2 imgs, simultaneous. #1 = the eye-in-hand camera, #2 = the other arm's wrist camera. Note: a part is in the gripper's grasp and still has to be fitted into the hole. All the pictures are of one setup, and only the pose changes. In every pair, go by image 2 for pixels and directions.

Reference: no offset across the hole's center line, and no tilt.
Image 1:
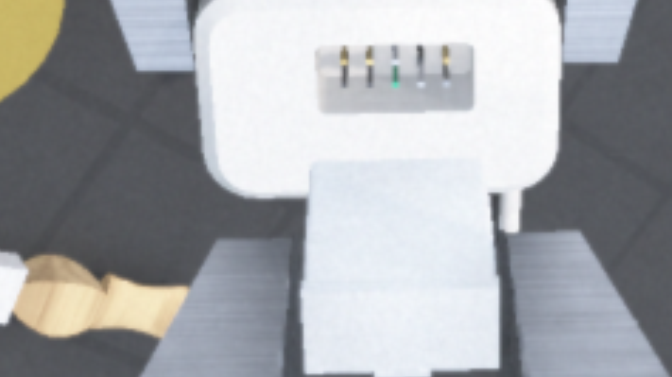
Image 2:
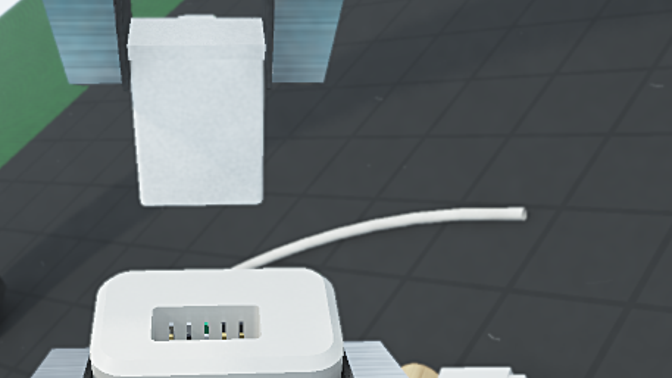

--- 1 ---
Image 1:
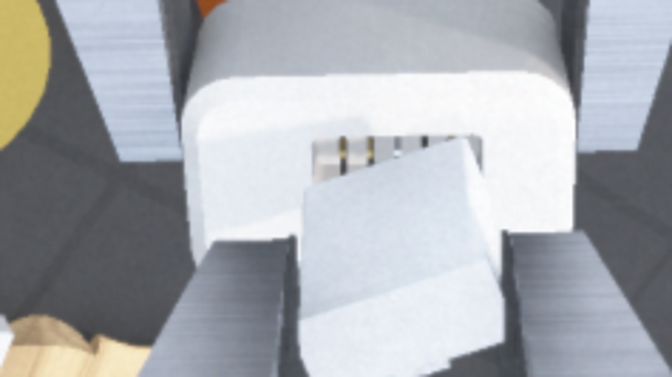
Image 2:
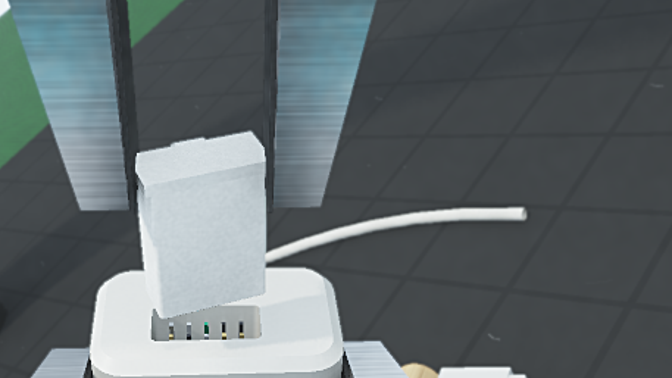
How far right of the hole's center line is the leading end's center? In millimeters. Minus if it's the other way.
+0.2
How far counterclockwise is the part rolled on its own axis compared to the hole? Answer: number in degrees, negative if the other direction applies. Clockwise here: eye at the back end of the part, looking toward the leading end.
+19
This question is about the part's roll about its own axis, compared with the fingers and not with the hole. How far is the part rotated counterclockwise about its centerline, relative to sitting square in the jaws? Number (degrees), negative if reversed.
+19
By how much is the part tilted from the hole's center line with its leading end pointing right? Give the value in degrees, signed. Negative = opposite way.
+1
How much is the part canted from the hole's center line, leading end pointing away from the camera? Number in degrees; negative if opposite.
0

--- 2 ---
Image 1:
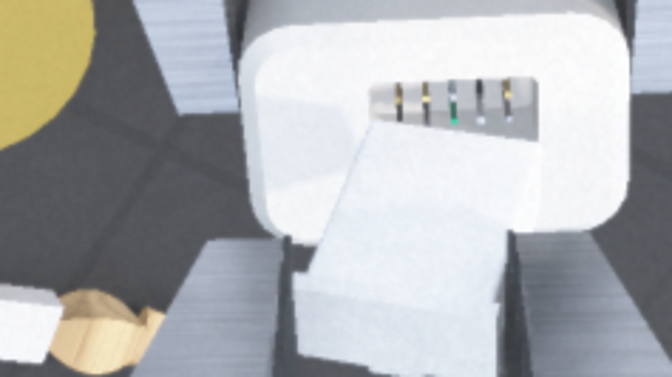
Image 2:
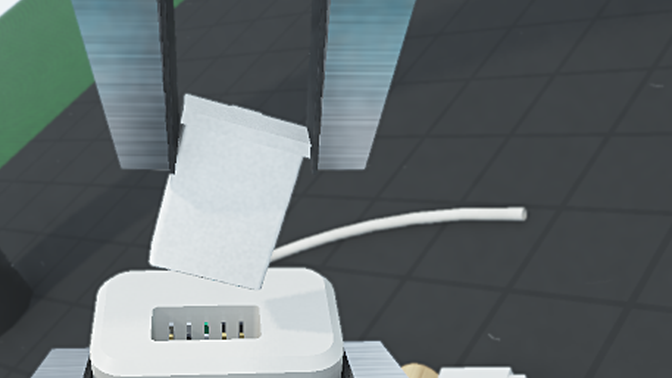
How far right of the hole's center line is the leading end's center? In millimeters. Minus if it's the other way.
+0.2
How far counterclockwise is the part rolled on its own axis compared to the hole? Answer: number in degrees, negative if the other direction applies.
-2
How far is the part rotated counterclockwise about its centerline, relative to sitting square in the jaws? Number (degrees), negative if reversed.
+2
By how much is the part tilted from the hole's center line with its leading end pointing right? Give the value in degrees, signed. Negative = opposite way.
-16
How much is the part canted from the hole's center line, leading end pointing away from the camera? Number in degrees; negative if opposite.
-12

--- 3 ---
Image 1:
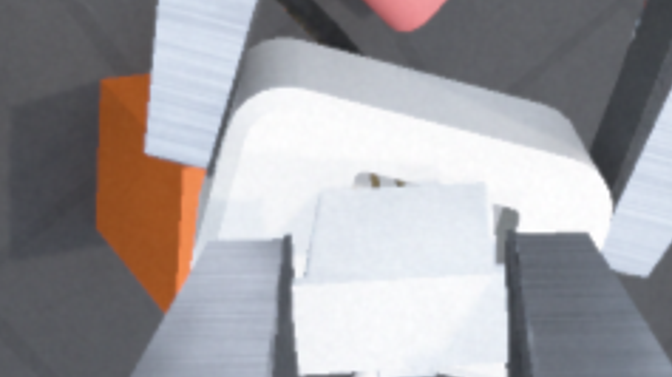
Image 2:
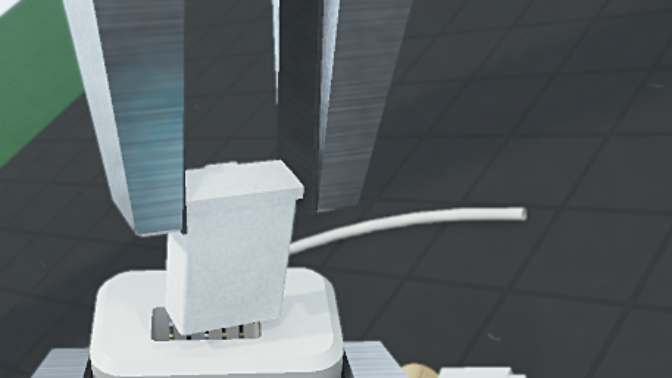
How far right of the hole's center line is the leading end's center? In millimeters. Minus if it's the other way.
+2.9
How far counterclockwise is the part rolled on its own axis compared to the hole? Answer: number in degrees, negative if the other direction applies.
+20
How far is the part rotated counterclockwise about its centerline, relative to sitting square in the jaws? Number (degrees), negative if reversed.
+3
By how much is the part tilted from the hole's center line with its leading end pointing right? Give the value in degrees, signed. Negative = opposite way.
-5
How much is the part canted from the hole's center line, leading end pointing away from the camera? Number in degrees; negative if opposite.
-3

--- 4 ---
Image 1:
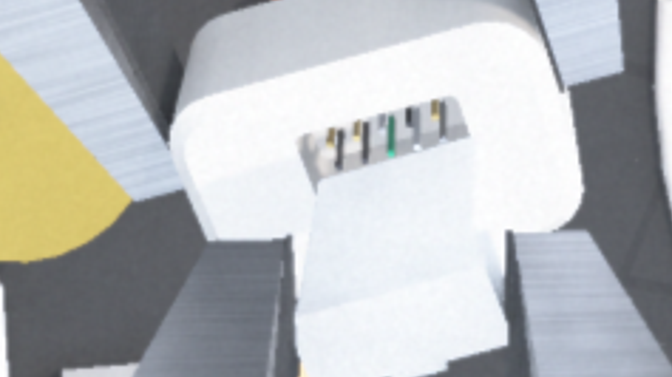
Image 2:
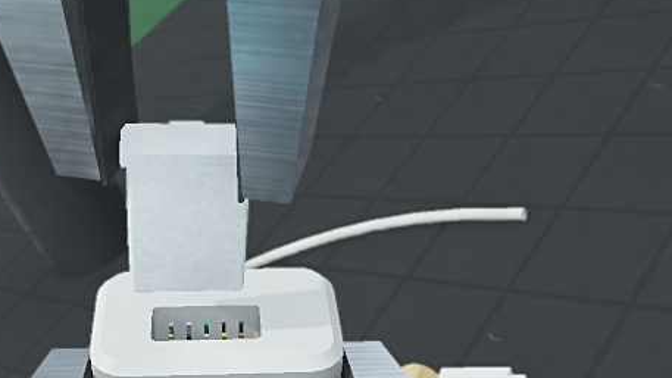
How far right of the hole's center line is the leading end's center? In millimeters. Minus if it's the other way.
-2.9
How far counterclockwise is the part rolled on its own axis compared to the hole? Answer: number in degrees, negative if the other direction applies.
+3
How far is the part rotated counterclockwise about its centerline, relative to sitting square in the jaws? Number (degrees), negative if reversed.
+19
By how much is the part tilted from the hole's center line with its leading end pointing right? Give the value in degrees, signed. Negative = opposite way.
-3

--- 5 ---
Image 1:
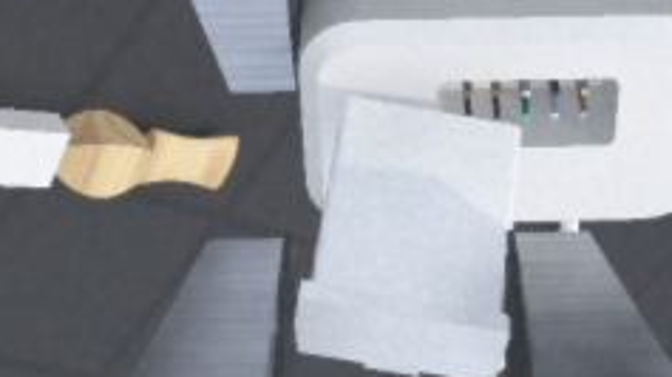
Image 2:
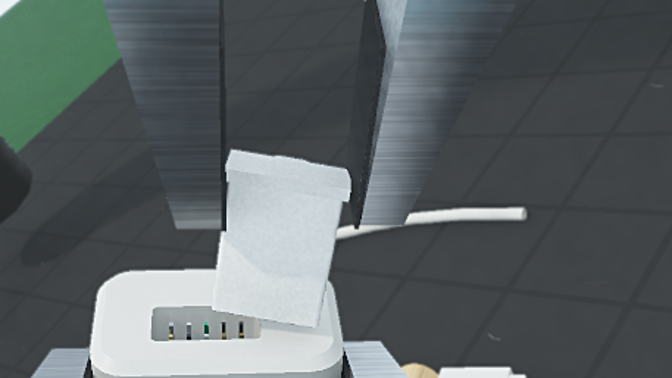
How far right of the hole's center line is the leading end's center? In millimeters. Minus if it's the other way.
+10.3
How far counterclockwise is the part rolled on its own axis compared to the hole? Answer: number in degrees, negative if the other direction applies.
-9
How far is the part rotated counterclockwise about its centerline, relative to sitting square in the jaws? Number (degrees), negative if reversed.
-8
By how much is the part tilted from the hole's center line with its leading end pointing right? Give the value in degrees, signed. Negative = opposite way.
-8
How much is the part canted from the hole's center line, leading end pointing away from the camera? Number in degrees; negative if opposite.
-10
